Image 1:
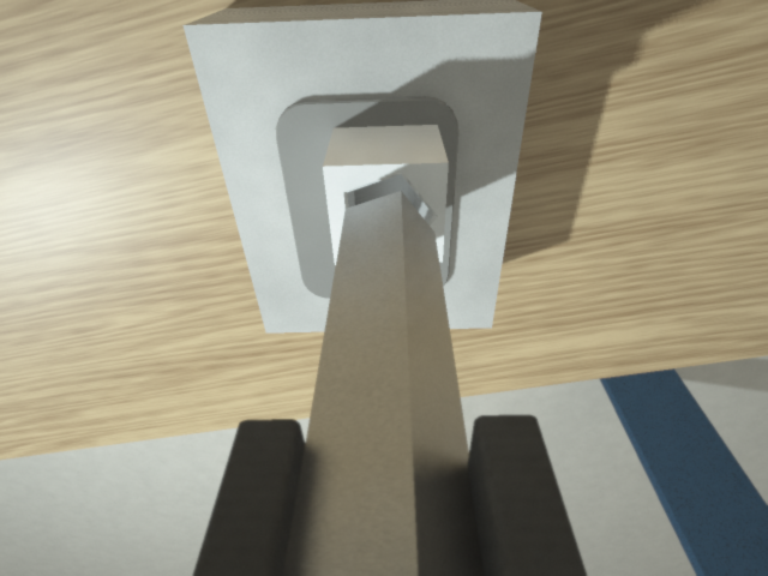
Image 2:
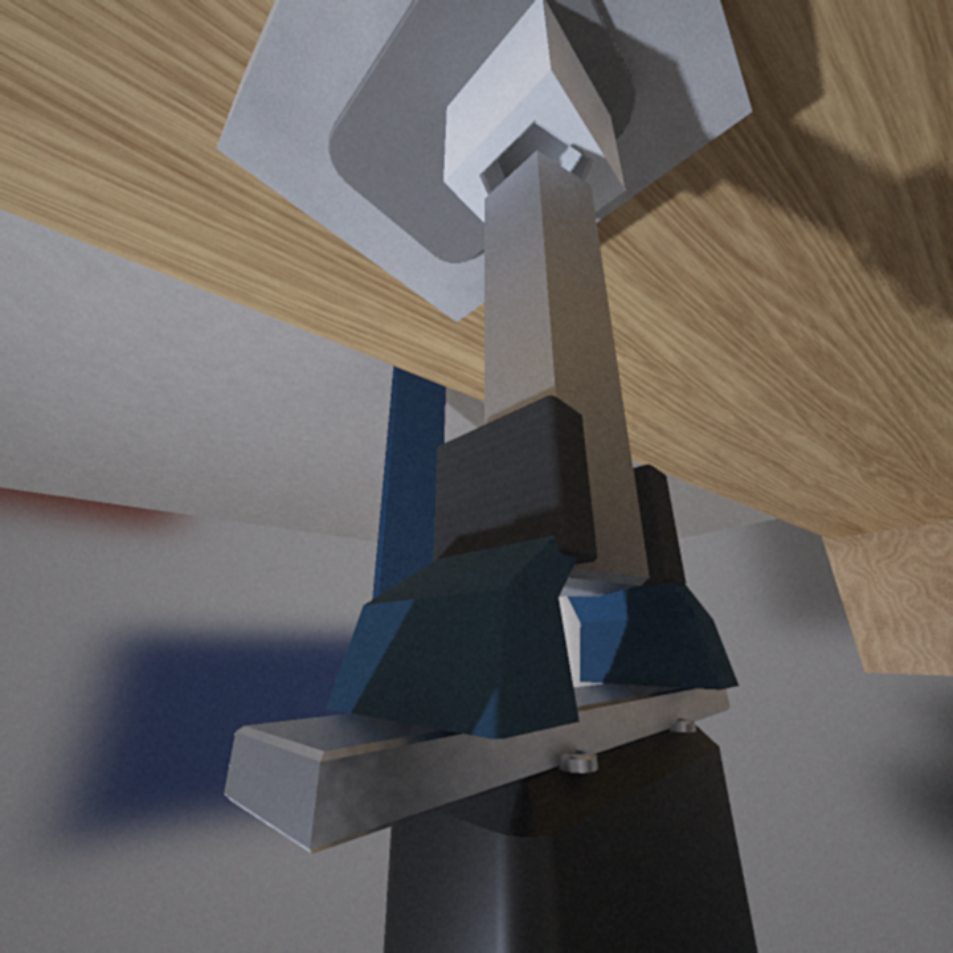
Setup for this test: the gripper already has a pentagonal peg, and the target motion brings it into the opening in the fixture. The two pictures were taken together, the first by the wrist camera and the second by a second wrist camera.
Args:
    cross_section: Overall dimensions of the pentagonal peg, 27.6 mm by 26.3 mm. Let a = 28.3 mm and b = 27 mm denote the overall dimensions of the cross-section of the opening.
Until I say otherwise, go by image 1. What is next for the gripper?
It's lined up and straight, so push it straight in.
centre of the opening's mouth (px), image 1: [387, 218]
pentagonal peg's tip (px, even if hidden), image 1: [386, 231]
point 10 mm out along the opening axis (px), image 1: [387, 234]
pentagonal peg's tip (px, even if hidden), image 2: [536, 205]
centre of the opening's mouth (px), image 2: [535, 186]
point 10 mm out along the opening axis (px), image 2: [537, 210]
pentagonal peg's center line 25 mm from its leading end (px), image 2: [541, 273]
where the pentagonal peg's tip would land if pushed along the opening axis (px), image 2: [535, 185]
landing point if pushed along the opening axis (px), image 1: [386, 218]
